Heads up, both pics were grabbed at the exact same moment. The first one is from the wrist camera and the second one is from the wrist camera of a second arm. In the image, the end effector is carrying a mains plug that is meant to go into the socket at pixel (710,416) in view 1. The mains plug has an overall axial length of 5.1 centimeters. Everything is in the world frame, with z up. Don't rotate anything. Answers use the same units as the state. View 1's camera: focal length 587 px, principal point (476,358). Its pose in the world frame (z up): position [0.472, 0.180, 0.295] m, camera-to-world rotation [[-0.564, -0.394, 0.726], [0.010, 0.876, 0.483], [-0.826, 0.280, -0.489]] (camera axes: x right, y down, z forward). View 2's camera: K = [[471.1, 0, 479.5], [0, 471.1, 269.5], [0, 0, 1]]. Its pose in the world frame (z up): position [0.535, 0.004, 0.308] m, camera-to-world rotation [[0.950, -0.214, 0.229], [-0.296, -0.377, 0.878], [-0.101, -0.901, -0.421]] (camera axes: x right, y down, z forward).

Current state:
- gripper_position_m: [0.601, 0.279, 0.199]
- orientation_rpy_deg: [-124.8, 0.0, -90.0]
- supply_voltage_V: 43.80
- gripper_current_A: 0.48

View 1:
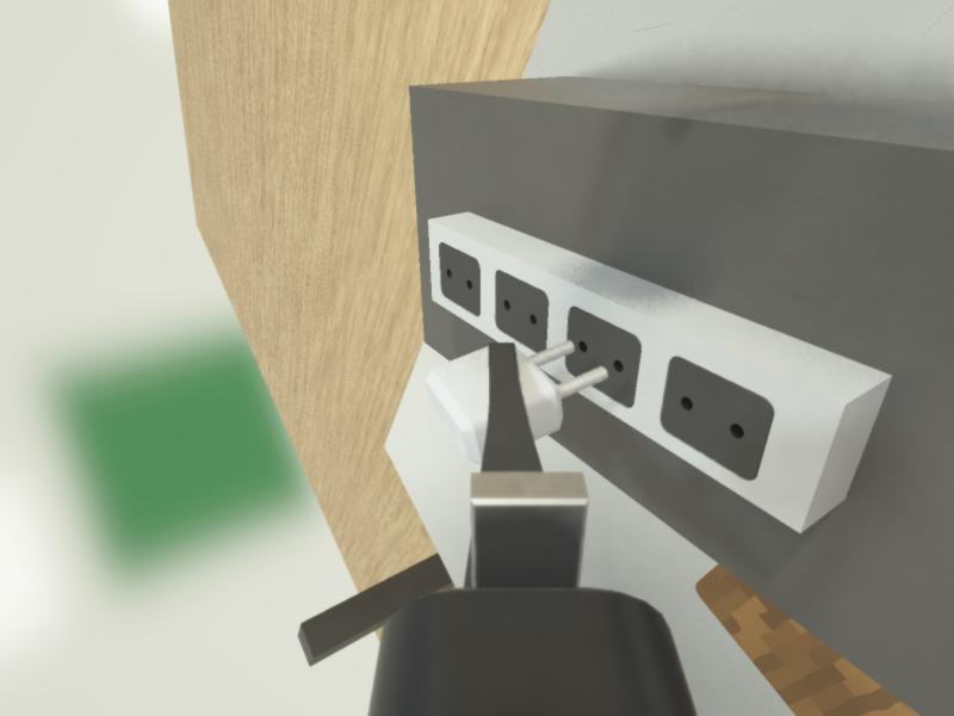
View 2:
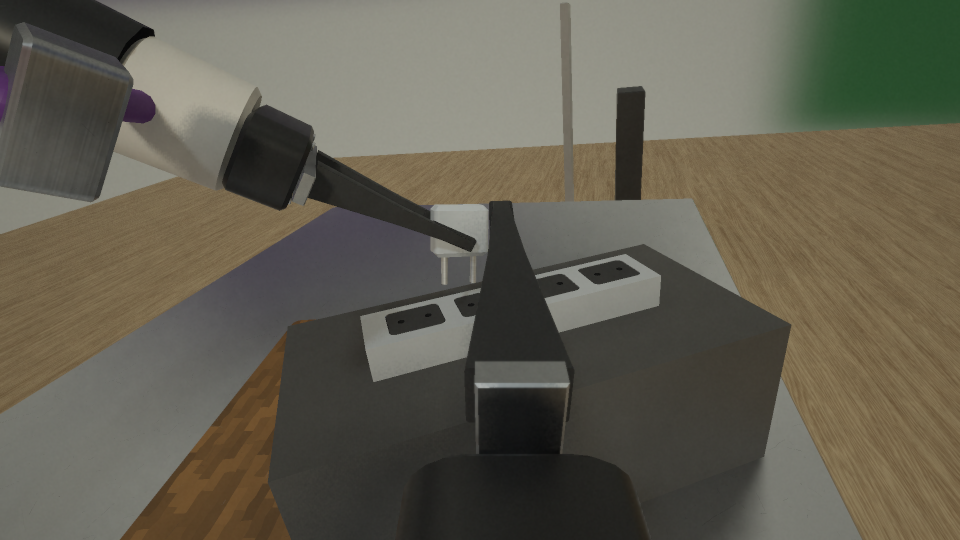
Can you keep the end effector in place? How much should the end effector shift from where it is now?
[0.000, 0.000, 0.000]

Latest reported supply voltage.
43.80 V

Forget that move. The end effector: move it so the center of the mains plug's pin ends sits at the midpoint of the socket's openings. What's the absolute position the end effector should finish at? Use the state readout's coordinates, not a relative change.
[0.570, 0.295, 0.172]
